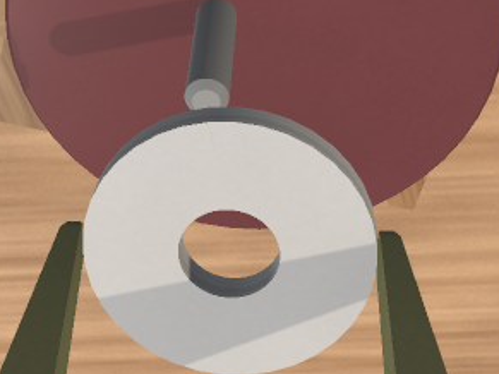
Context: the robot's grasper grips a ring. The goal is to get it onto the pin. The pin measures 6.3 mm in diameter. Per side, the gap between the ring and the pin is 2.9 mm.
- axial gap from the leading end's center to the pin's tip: 28 mm
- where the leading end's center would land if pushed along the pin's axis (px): (242, 101)
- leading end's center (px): (232, 235)
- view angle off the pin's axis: 35°
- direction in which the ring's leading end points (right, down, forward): [0.06, -0.40, 0.91]
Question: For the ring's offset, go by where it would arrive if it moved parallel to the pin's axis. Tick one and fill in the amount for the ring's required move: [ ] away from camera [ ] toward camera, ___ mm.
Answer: Away from camera, 1 mm
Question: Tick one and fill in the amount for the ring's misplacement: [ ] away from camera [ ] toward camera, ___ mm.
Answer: Toward camera, 1 mm
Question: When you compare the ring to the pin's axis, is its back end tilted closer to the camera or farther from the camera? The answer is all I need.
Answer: closer
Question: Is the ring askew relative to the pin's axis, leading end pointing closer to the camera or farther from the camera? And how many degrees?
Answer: farther, 9°
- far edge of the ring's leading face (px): (218, 352)
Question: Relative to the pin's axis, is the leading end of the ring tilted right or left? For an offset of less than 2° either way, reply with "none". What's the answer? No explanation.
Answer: right
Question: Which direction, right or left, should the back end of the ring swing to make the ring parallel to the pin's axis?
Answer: right
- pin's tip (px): (206, 101)
